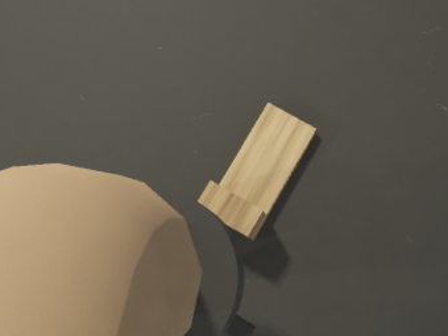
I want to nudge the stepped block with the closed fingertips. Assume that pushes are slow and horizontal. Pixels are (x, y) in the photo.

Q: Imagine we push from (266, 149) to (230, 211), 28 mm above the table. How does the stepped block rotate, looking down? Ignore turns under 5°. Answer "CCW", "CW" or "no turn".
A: no turn

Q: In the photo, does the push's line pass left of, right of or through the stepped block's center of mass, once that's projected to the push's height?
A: Through it

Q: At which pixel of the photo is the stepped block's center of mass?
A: (249, 186)
